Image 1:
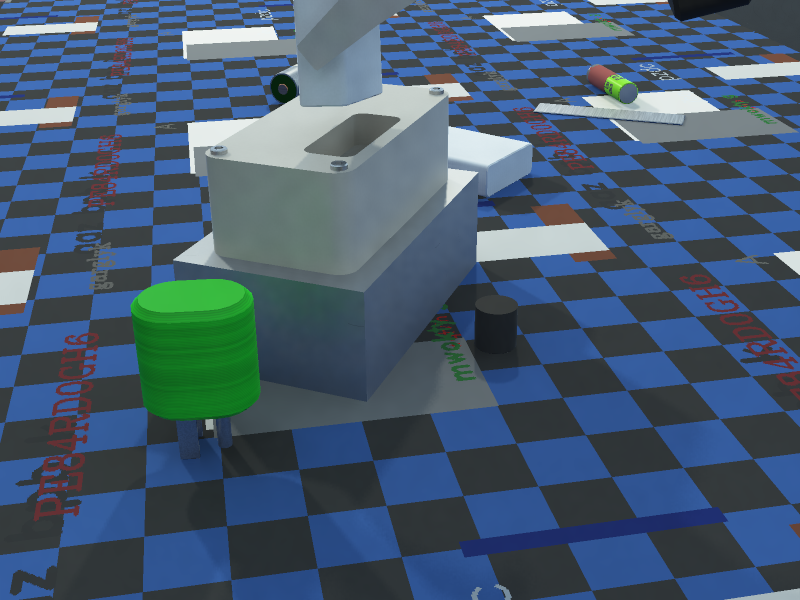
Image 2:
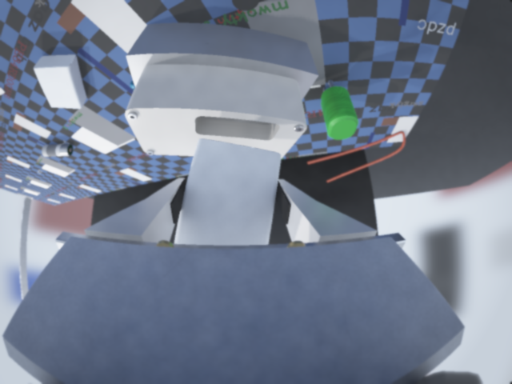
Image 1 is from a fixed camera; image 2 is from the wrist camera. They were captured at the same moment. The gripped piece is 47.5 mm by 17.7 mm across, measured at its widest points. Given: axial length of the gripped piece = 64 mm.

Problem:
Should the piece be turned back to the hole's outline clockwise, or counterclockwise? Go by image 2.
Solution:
clockwise
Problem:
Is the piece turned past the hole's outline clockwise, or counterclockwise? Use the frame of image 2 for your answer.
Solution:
counterclockwise
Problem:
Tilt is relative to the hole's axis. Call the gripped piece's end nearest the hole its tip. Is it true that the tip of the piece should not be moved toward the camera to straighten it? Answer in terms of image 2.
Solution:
Yes
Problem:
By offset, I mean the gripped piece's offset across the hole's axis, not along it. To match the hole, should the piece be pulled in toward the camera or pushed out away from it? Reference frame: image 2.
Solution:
Pulled in
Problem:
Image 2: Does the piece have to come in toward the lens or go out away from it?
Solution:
in
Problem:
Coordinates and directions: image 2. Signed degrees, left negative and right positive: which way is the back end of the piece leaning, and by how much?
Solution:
-10°
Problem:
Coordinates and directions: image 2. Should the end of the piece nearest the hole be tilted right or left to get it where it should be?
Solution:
left
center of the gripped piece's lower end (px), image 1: [343, 99]
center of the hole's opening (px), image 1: [354, 133]
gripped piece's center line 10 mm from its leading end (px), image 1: [341, 71]
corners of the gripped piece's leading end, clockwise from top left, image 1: [299, 107], [341, 94], [382, 93], [345, 106]
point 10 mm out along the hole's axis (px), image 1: [353, 107]
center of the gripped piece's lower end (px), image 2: [239, 150]
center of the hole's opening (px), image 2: [236, 128]
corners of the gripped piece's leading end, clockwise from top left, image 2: [198, 137], [281, 153], [275, 162], [202, 149]
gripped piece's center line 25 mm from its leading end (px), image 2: [230, 192]
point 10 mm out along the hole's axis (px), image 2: [236, 143]
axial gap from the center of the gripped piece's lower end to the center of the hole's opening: 13.1 mm
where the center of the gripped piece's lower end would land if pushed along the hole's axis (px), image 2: [239, 131]
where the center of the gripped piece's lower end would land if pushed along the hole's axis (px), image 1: [344, 134]
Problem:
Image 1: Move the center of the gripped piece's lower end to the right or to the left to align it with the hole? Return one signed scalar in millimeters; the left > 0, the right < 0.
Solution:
-3.6
